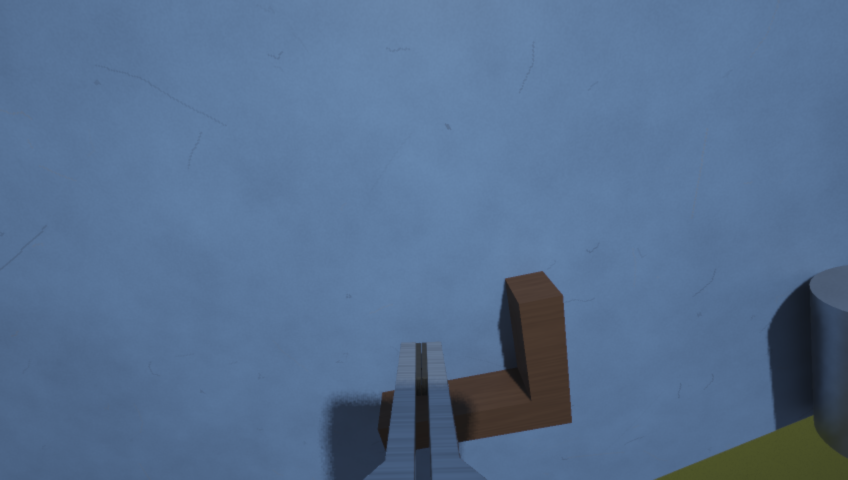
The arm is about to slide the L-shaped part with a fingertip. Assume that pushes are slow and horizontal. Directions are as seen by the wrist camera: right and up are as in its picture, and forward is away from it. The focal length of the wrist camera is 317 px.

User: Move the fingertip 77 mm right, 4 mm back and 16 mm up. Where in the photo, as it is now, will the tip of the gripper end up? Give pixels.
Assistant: [600, 317]

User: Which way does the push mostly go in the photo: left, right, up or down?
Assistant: right

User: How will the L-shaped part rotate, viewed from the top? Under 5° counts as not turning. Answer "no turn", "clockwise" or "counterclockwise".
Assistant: clockwise
